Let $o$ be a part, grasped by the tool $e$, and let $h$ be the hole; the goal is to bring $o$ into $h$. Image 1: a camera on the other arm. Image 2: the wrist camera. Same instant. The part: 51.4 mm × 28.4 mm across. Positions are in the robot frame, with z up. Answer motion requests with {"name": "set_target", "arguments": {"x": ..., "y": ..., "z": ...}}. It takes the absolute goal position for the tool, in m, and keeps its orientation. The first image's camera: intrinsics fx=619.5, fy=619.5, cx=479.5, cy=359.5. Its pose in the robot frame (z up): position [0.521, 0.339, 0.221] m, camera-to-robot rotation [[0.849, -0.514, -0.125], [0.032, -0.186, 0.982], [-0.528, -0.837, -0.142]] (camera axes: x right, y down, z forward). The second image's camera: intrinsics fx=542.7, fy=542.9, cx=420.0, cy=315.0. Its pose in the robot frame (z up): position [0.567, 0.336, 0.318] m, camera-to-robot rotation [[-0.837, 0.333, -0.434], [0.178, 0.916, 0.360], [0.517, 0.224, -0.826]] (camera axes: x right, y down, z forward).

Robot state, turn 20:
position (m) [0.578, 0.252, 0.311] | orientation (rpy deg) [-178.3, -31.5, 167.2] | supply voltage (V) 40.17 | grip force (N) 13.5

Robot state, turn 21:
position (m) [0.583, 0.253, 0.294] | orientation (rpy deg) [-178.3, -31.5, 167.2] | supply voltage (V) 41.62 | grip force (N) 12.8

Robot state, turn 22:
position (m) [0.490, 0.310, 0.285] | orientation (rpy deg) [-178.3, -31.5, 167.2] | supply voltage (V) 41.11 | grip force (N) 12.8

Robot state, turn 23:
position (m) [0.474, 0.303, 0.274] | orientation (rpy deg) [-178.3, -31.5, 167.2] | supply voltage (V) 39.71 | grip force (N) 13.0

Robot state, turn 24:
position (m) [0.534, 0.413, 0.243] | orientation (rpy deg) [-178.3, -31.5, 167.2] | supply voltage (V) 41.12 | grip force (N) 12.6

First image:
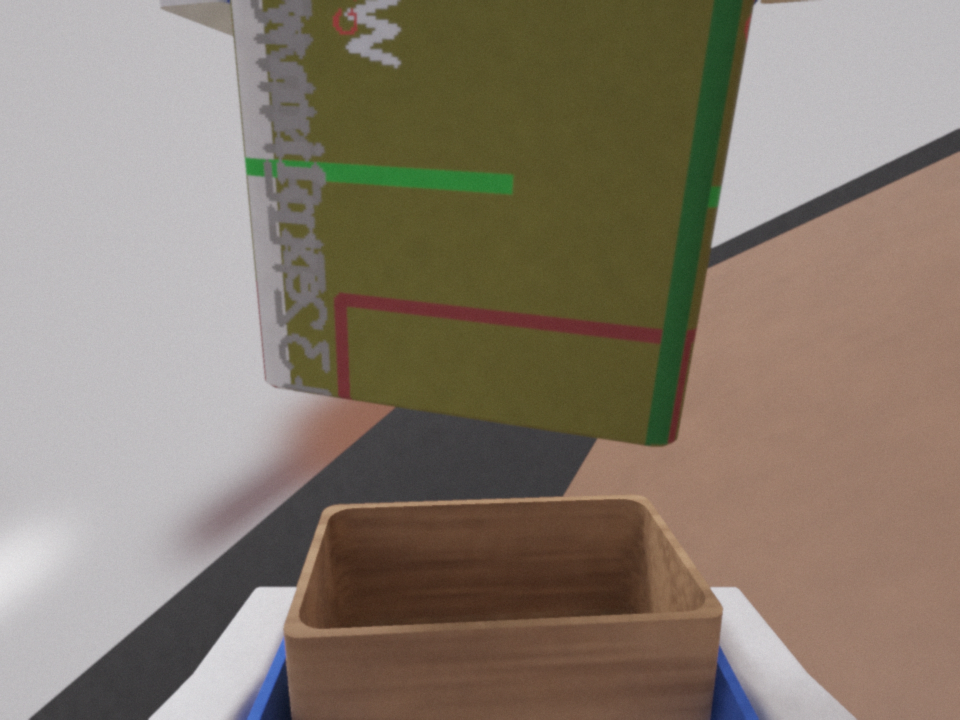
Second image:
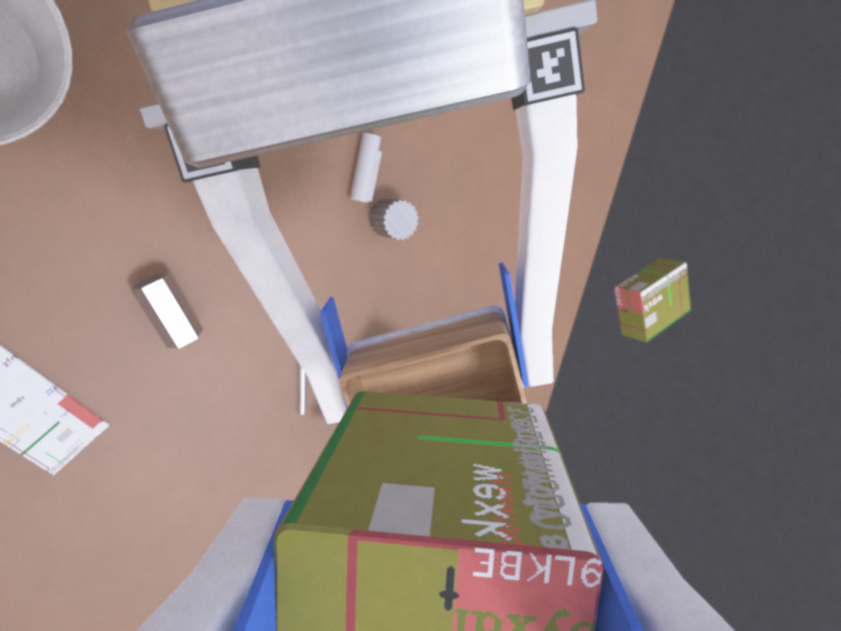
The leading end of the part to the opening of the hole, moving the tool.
{"name": "set_target", "arguments": {"x": 0.522, "y": 0.415, "z": 0.218}}
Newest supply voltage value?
41.12 V
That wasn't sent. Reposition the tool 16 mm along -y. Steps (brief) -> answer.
Now at [0.534, 0.413, 0.243]
Move by [0.000, -0.016, 0.000]
x: 0.534 + 0.000 = 0.534
y: 0.413 - 0.016 = 0.397
z: 0.243 + 0.000 = 0.243
Answer: {"name": "set_target", "arguments": {"x": 0.534, "y": 0.397, "z": 0.243}}
